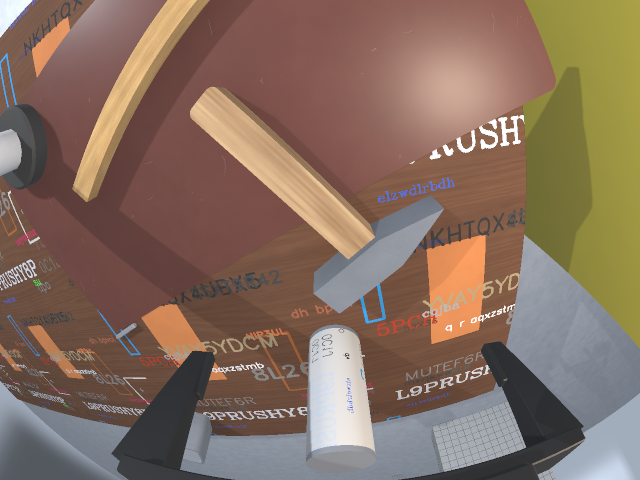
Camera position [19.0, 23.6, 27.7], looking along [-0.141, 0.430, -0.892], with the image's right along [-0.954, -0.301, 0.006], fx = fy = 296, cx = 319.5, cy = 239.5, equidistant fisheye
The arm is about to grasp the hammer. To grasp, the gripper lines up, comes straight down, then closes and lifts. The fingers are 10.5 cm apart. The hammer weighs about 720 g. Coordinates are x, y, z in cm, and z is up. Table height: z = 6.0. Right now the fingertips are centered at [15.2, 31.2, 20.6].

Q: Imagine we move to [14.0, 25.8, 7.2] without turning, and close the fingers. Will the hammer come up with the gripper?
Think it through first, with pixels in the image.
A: Open fingertips: [301, 152] and [444, 157]
Their height above the table: 1.2 cm
Way in: a finger hits the hammer at [294, 158].
Answer: No.

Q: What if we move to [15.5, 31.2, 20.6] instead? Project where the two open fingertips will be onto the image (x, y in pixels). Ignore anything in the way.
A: [208, 353] and [477, 346]

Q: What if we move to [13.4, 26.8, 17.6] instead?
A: [294, 231] and [527, 231]
